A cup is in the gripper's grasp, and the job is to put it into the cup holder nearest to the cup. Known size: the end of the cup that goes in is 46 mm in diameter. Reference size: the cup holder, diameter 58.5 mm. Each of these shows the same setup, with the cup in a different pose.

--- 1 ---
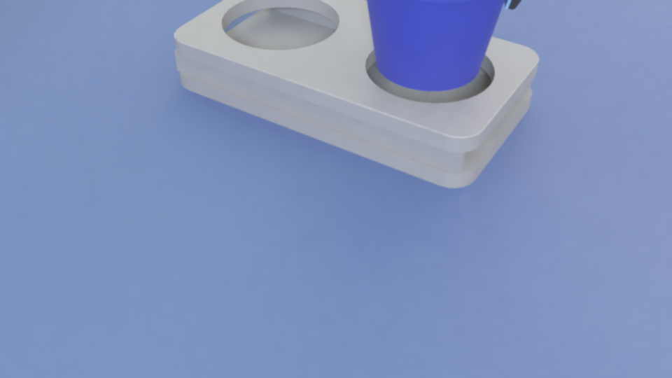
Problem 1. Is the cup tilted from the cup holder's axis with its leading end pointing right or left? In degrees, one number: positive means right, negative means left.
0.0
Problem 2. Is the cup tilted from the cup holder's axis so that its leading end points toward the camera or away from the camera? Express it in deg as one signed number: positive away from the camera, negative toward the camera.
0.3
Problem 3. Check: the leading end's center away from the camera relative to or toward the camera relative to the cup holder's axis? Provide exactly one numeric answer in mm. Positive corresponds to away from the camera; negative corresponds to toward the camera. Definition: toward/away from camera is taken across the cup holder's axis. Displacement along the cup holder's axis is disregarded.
-4.8
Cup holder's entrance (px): (429,67)
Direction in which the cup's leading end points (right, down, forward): [-0.01, 0.76, 0.65]

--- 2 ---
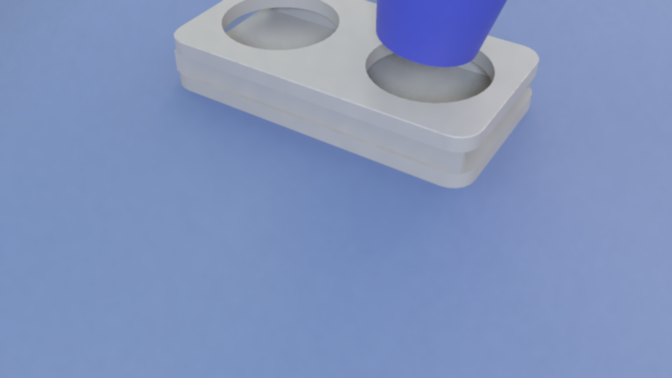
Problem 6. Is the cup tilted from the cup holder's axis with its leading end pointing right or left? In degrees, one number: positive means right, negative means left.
-9.0
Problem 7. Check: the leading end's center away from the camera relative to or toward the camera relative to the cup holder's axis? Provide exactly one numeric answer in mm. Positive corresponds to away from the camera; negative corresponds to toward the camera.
-0.4
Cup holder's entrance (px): (429,67)
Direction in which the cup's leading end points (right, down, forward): [-0.17, 0.75, 0.64]
